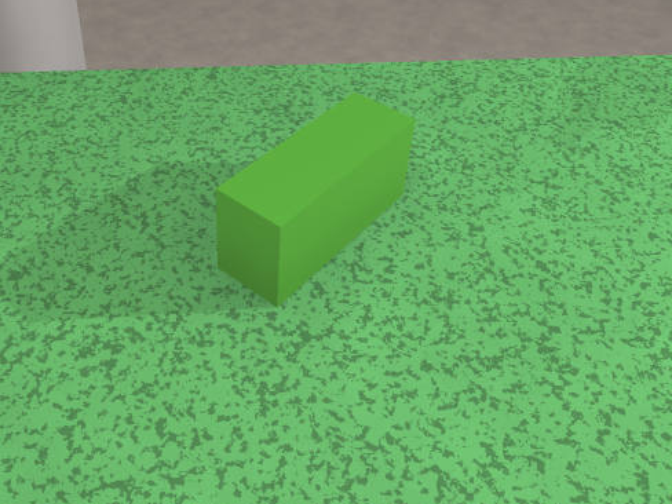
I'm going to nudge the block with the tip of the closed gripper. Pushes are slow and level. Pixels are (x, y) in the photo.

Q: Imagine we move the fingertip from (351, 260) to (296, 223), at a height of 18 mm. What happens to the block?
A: It slides, and turns clockwise by about 25° (seen from above).
